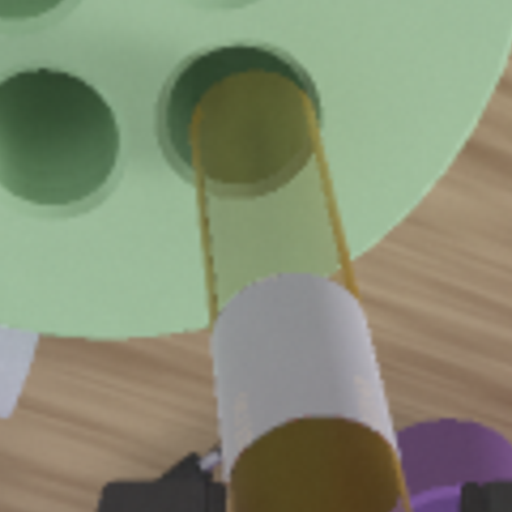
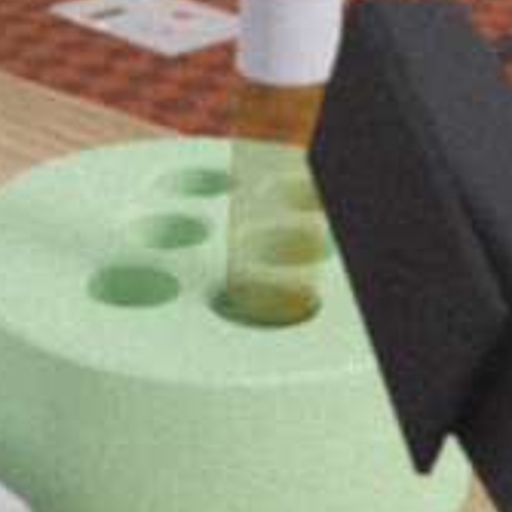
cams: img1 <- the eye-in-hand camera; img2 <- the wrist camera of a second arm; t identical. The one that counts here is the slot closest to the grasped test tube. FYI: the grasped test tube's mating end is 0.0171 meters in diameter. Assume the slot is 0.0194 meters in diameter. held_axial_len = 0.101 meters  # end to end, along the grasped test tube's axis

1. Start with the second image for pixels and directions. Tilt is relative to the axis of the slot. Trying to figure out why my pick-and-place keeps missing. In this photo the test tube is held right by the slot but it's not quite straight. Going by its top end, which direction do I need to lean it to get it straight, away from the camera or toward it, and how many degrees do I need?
Away from the camera, 2.7°
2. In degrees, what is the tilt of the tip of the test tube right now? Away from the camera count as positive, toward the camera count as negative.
+2.7°
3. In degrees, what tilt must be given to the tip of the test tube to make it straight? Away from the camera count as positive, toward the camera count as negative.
-2.7°
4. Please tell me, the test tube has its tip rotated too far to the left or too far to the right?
Too far to the left.
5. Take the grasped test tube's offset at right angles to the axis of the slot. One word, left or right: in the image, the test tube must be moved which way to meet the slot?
left
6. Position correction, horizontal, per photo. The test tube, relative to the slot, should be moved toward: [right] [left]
Left
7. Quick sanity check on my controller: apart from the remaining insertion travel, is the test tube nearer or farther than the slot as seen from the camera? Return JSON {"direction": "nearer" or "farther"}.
{"direction": "nearer"}
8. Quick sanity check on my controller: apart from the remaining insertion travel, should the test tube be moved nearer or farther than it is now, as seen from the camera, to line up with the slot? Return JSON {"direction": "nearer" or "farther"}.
{"direction": "farther"}
